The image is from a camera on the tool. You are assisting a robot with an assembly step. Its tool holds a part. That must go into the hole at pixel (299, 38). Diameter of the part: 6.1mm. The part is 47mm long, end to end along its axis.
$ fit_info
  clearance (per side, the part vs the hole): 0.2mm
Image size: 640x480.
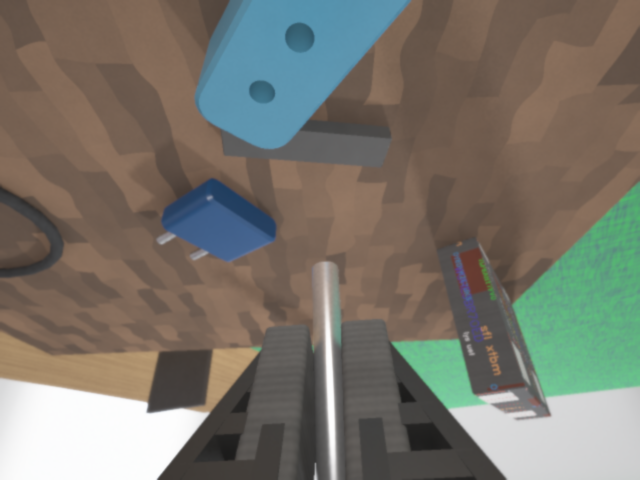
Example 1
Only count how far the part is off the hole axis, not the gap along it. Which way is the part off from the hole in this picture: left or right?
right
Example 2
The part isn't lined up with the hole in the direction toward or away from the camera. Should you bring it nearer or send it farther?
Nearer
